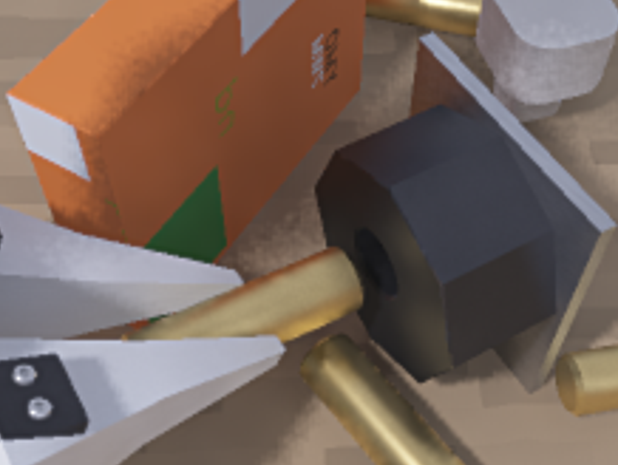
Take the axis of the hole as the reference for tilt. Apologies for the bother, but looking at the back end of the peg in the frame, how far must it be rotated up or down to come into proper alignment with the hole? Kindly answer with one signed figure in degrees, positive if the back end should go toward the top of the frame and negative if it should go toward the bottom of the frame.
-2°
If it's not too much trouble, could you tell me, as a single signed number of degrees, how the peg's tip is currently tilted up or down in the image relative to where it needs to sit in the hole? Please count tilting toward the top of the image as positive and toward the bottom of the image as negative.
-2°
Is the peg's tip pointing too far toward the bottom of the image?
Yes
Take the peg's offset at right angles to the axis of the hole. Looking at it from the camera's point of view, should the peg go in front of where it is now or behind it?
front
